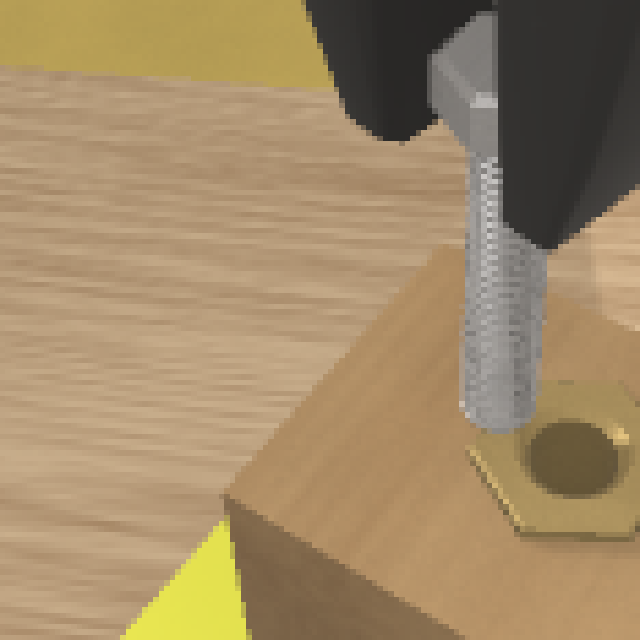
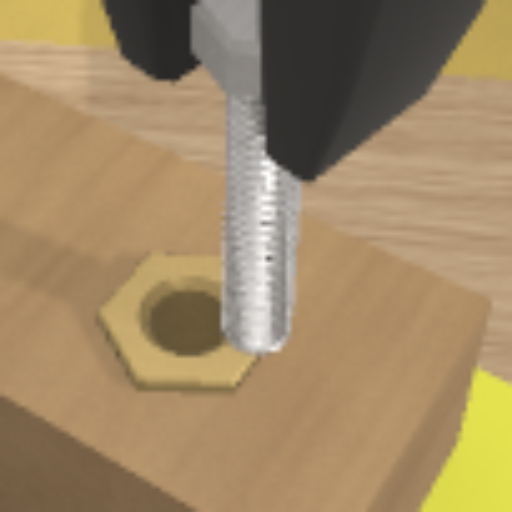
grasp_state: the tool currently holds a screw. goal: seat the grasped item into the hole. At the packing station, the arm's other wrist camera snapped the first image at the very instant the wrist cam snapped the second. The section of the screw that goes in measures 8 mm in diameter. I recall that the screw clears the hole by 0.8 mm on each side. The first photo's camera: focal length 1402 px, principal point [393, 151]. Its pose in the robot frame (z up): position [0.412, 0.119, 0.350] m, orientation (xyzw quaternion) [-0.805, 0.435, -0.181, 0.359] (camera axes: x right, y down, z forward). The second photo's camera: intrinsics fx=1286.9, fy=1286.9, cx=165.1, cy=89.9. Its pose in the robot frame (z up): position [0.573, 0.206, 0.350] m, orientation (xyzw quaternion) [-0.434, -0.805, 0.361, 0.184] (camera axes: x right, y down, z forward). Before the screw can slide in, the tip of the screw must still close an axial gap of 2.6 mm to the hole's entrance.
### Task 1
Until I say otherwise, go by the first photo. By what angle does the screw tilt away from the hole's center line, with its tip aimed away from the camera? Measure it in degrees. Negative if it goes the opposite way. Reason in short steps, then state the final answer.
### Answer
If it were straight, the screw would be seen about 37° from end-on
It's seen about 37° from end-on
Its top leans 37 - 37 = 0°
Final answer: 0

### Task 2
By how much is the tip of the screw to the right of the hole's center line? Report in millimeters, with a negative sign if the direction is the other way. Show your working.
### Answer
Tip at [498, 404], hole at [573, 450]
Gap along the axis ≈ 2.6 mm
Pushed straight in, it lands at [498, 419]
Its miss has a component of 77.9 px to the left
Scale that way ≈ 9.51 px/mm
Offset = 77.9 / 9.51 = 8.2 mm
Final answer: -8.2

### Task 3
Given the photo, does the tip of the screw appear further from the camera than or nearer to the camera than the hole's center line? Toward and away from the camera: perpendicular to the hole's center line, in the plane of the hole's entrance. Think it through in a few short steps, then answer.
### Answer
The first photo: tip at [498, 404], hole at [573, 450]
The second photo: tip at [256, 328], hole at [189, 314]
Let g be the gap along the axis, d the offset away from the first photo's camera, and s the offset to the right in the first photo
s ≈ -8.2 mm
In the first photo it looks 3.7 mm out along the axis: 0.58 g + 0.81 d + 0.04 s = 3.7
In the second photo it looks -1.6 mm out along the axis: 0.61 g - 0.78 d + 0.1 s = -1.6
Solving: g = 2.7 mm, d = 3.1 mm
Final answer: Further
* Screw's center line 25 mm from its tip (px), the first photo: [507, 241]
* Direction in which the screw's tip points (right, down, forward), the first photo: [0.02, 0.74, 0.67]
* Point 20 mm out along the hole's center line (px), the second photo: [188, 199]
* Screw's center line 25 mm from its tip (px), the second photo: [263, 177]
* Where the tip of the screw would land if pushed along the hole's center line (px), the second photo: [255, 342]

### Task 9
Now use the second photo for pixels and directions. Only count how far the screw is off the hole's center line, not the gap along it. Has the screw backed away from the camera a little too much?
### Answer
No

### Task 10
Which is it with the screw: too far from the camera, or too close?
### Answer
Too close to the camera, 3.7 mm.
